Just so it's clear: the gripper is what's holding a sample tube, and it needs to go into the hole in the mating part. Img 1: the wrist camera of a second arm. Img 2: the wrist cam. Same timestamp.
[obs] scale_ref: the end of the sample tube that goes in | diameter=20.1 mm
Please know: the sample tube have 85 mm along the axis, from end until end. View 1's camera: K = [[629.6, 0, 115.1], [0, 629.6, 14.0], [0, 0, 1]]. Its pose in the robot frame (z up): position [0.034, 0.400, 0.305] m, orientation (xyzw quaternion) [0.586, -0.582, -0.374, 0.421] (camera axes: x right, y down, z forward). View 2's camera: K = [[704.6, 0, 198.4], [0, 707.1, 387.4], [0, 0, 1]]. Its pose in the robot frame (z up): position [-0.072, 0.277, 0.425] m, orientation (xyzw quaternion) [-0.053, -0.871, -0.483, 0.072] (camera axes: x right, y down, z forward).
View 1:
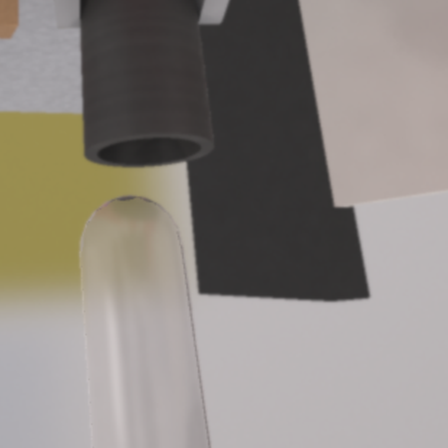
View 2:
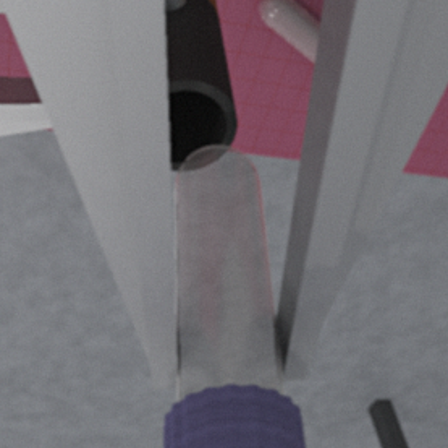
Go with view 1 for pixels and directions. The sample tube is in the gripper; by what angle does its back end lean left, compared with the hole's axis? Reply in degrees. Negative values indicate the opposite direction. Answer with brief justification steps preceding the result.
Leading end at (126, 198)
30 mm back along its center line: (143, 367)
If it were straight, that would be at (136, 368)
The difference has a component of 7.4 px right
At about 5.58 px/mm, that's 7.4 / 5.58 = 1.3 mm
Its back end leans asin(1.3 / 30) = 2° that way, so its leading end points left
=> -2
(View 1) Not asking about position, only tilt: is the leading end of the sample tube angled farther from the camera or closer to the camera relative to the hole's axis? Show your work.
If it were straight, the sample tube would be seen about 80° from end-on
It's seen about 76° from end-on
Its back end leans 80 - 76 = 4° closer to the camera, so its leading end points farther from the camera
=> farther
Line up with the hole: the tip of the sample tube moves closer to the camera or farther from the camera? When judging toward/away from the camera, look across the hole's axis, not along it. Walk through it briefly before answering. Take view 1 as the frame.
View 1: leading end at (126, 198), hole at (148, 152)
View 2: leading end at (215, 163), hole at (184, 128)
Let g be the gap along the axis, d the offset away from view 1's camera, and s the offset to the right in view 1
s ≈ -5.2 mm
In view 1 it looks 8.7 mm out along the axis: 0.97 g + 0.24 d + 0.01 s = 8.7
In view 2 it looks 6.6 mm across the axis (right is positive): 1.0 d - 0.03 s = 6.6
Solving: g = 7.4 mm, d = 6.4 mm
=> closer
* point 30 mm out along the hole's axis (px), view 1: (162, 320)
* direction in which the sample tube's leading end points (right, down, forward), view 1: [-0.10, -0.86, 0.50]
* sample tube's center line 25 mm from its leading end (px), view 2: (220, 237)
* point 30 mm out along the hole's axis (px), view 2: (194, 219)
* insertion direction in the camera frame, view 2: [-0.09, -0.85, 0.53]
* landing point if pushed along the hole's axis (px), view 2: (212, 142)
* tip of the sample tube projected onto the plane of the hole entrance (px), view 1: (123, 161)
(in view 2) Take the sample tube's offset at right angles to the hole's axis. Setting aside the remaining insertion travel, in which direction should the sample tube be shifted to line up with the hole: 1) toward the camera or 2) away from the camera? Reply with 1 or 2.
1
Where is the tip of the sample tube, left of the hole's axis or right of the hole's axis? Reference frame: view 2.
right
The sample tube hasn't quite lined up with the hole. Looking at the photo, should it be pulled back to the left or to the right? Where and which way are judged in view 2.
It should be pulled back to the left.
